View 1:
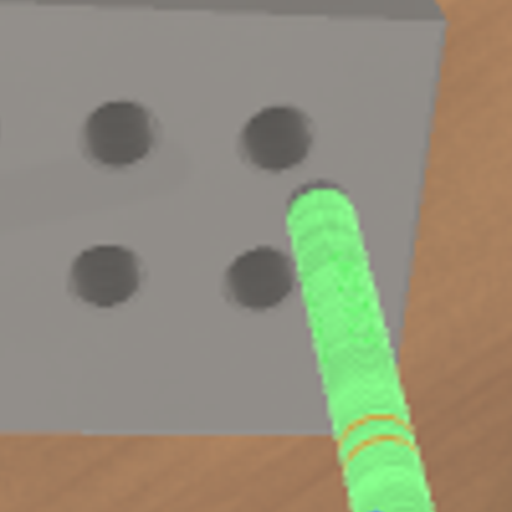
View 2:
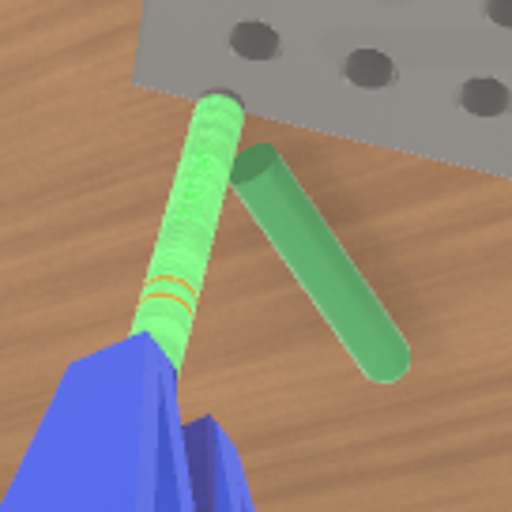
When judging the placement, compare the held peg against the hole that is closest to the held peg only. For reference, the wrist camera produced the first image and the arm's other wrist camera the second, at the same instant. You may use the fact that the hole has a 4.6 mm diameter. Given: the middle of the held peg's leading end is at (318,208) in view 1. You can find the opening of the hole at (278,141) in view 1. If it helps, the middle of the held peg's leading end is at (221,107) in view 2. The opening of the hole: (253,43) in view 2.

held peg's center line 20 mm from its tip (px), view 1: (364,396)
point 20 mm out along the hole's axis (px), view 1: (331,286)
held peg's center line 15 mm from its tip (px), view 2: (191,217)
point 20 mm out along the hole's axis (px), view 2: (207,196)
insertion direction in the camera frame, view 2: [0.22, -0.63, 0.75]
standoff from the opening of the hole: 9 mm
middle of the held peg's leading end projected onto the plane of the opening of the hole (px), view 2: (242,39)
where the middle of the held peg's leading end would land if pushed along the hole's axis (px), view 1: (294,144)
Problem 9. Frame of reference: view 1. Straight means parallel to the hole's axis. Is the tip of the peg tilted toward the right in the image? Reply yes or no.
yes
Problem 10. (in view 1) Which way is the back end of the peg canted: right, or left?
It's canted left.
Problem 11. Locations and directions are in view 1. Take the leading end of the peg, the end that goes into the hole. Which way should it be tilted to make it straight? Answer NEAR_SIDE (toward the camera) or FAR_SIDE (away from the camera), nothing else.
FAR_SIDE
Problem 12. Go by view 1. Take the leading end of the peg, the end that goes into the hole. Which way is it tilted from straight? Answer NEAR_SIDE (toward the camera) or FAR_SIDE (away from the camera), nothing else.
NEAR_SIDE
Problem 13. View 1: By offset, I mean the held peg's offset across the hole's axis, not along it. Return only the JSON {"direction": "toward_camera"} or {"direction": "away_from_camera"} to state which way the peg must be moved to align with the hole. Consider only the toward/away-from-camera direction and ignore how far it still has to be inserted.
{"direction": "toward_camera"}
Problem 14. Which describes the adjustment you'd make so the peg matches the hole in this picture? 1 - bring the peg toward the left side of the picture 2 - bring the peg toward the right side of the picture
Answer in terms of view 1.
1
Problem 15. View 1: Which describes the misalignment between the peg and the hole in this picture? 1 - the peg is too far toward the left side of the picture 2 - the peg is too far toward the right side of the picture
2
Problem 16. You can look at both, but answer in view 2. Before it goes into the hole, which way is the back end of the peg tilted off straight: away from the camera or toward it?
The back end is tilted 6° toward the camera.
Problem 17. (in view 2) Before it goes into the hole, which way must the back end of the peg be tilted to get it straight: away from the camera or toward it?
The back end must be tilted 6° away from the camera.
